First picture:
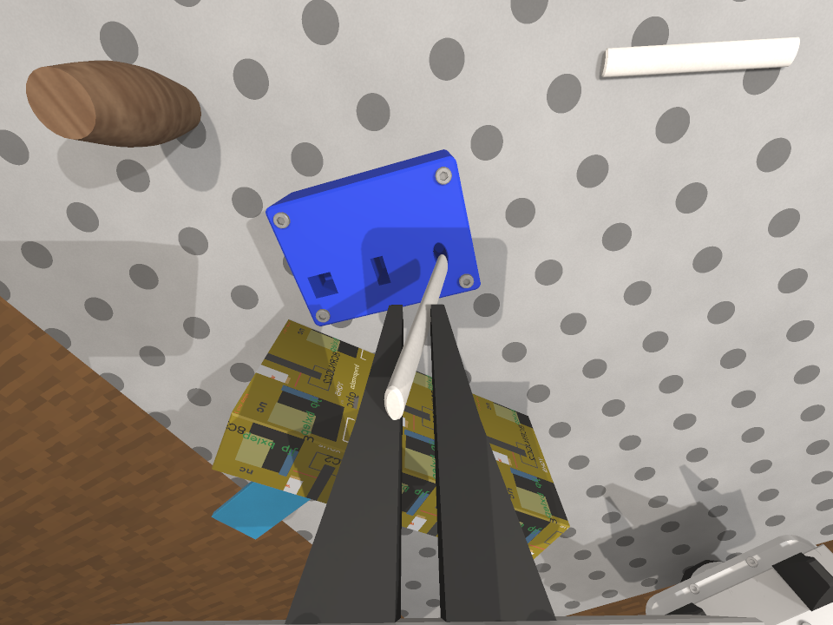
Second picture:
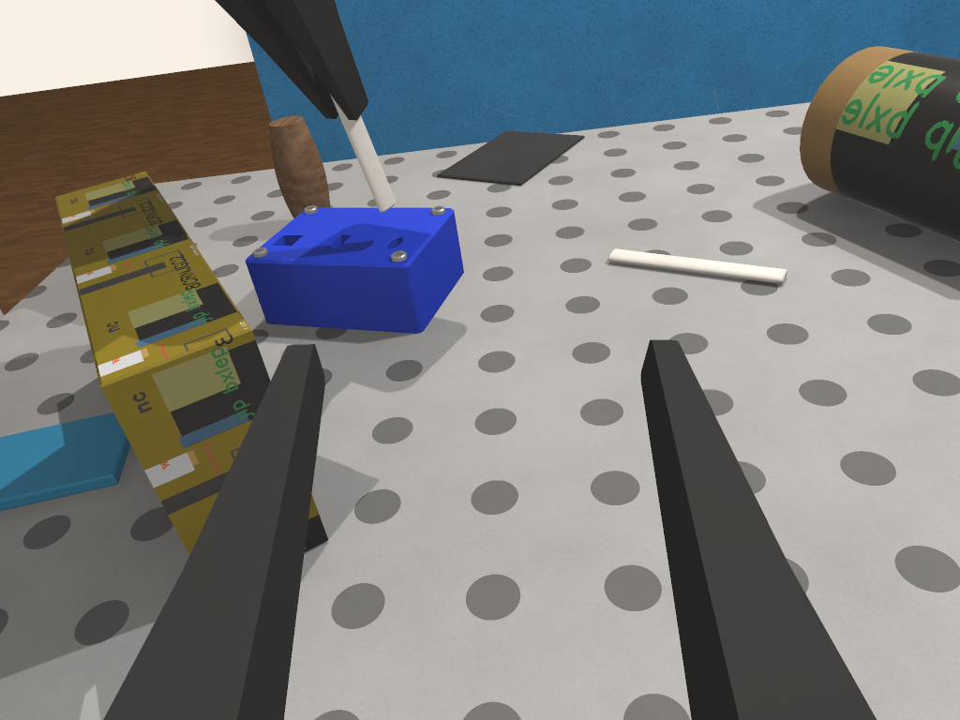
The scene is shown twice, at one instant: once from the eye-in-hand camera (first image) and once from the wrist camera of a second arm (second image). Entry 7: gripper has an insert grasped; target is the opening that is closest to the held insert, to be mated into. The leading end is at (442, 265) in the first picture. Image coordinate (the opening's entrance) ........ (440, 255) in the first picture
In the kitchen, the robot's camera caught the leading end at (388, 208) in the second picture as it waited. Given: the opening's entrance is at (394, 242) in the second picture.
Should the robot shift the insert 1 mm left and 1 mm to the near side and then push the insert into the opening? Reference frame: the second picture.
Not yet. Tilt the insert's back end 10.2° right and 6.2° to the near side, pivoting on its leading end. Roll it 14.1° counterclockwise, as seen from its back end. Then make that move, and push it straight in.
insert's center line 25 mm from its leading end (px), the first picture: (430, 298)
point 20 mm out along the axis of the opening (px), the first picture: (444, 275)
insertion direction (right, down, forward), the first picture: [-0.01, -0.47, 0.88]
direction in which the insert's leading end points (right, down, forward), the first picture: [0.19, -0.50, 0.84]
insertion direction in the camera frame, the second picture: [0.13, 0.82, 0.56]
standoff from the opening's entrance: 14 mm
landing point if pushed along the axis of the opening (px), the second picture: (395, 241)
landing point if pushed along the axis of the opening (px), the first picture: (439, 253)
